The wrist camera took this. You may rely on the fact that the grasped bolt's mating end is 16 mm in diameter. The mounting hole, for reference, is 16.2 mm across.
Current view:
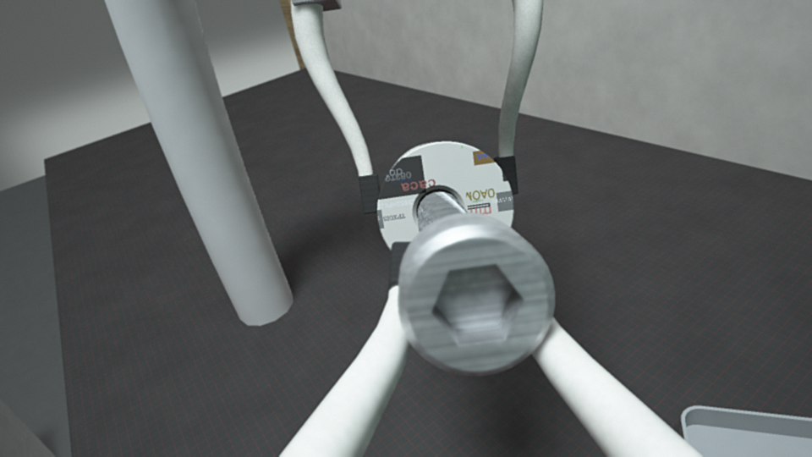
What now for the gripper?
It's lined up and straight, so slide it straight in.
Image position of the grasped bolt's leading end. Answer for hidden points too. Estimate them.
(439, 213)
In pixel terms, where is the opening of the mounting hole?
(438, 211)
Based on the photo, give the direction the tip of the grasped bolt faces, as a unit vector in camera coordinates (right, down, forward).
[0.01, -0.17, 0.98]
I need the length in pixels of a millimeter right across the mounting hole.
2.8
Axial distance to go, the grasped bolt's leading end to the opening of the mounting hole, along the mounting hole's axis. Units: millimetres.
Unclear from nearly end-on: roughly 1 to 19 mm. A side view would settle it.
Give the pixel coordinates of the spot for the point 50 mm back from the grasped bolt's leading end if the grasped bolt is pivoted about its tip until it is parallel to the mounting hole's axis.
(451, 240)
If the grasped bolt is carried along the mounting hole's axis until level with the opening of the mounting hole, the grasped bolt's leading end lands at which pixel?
(438, 211)
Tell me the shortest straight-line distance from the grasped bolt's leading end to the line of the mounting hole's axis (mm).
0 mm
